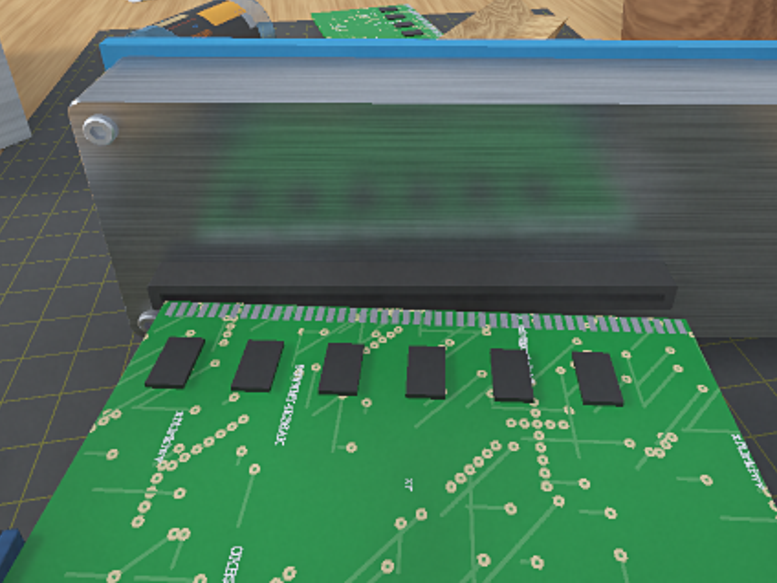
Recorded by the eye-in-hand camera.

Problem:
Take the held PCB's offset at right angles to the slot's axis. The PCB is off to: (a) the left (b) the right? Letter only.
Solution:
b
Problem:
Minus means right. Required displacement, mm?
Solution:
2 mm
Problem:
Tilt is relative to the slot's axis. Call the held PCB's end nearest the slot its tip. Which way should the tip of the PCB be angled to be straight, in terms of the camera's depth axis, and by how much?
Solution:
Toward the camera, 1.8°
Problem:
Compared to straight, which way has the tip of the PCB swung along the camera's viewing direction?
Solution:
Away from the camera
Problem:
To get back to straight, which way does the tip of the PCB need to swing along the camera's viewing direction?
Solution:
Toward the camera
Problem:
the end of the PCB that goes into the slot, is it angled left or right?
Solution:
right
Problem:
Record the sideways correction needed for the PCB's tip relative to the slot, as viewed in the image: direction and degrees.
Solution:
Left, 2.9°
